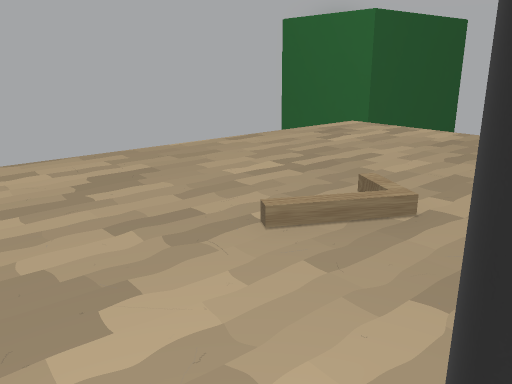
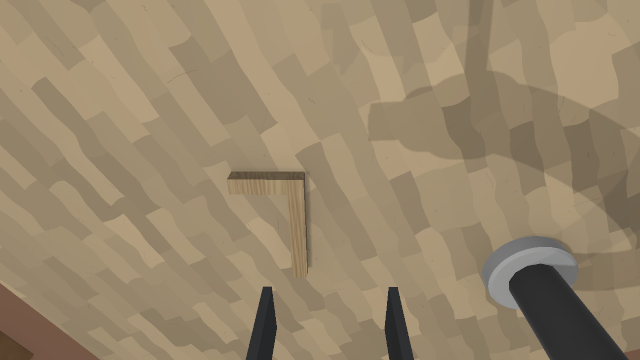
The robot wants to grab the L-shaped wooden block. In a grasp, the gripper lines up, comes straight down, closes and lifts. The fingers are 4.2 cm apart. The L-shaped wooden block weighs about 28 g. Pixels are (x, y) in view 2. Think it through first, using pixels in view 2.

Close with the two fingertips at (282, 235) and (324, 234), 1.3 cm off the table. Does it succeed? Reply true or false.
Way in: clear.
The fingers overlap it by 0.4 cm from their tips.
Width at the pads: 1.6 cm
Once gripped, the pads press on it head-on.
Weight: about 28 g
Center of mass: (286, 214), 2.5 cm horizontally from the middle of where it's gripped
The pads can hold that.
Answer: true
